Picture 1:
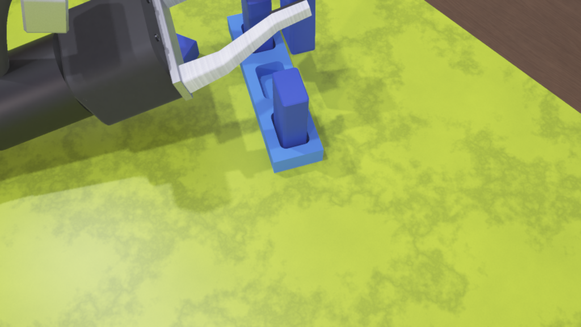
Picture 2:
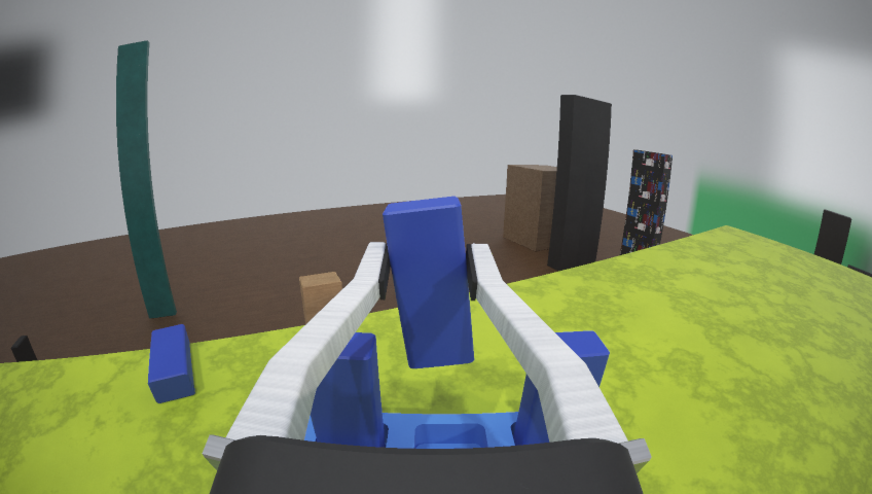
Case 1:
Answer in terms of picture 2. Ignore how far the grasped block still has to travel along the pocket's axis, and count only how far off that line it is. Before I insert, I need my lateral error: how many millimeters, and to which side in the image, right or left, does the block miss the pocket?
6.4 mm, left
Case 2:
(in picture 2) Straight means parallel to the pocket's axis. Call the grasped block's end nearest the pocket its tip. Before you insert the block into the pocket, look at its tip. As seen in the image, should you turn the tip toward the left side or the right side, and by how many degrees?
The left side, 8 degrees
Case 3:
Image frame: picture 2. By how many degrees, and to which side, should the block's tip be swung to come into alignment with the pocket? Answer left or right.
8 degrees, left
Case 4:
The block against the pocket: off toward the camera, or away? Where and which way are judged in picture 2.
away
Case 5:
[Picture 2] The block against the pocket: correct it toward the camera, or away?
toward the camera
